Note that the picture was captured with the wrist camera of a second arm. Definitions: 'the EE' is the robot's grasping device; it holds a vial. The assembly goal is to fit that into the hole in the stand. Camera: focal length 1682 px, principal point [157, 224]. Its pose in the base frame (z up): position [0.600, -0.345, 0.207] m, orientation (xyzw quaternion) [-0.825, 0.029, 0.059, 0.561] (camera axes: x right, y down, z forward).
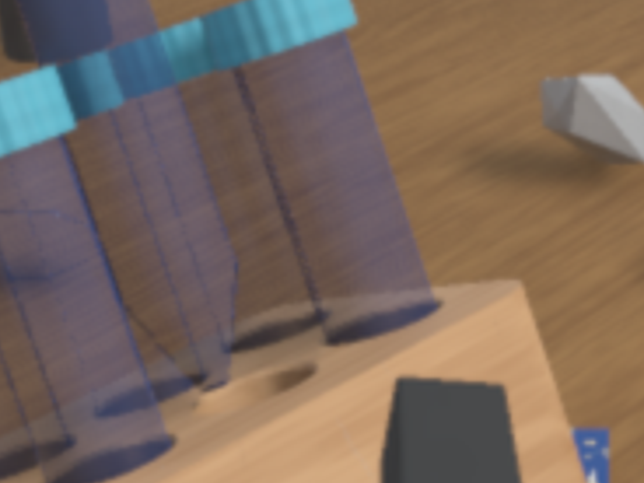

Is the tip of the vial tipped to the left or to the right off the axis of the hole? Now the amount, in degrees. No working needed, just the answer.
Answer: 0 degrees

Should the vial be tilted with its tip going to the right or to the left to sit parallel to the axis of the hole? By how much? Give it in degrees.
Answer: 0 degrees

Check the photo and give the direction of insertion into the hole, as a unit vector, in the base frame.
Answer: [0.21, -0.25, -0.94]

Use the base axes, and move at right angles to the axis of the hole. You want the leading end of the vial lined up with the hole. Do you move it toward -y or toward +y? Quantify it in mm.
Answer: Unclear from this view: somewhere between 9.0 mm -y and 3.0 mm +y. A closer look or another angle would help.

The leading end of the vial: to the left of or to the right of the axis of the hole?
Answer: Left

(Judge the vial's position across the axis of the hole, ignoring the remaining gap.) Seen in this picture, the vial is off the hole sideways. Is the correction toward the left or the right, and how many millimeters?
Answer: Toward the right, 6.3 mm

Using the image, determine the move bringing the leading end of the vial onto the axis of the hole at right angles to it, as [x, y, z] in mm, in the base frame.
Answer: [6.1, 0.6, 1.2]

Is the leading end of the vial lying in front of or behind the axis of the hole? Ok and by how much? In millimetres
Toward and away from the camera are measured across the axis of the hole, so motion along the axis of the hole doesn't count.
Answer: Unclear from this view: probably between 4.0 mm in front and 9.0 mm behind. I'd look again from closer, or from another side.

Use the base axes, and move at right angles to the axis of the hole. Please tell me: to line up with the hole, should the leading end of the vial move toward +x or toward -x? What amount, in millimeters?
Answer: 6.1 mm +x

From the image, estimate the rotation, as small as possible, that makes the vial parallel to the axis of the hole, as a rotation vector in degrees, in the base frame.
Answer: [0, 0, 0]

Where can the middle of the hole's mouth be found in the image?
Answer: [252, 388]

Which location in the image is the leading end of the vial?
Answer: [214, 387]

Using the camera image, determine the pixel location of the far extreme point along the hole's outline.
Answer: [247, 376]

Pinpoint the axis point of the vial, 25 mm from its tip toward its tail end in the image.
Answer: [168, 252]

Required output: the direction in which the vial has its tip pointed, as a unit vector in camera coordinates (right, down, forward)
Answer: [0.32, 0.94, 0.09]

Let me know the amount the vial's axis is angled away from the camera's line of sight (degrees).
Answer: 79

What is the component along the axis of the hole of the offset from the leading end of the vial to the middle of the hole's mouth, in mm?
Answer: 2.4

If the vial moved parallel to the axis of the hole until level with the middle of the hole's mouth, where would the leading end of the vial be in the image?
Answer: [218, 399]
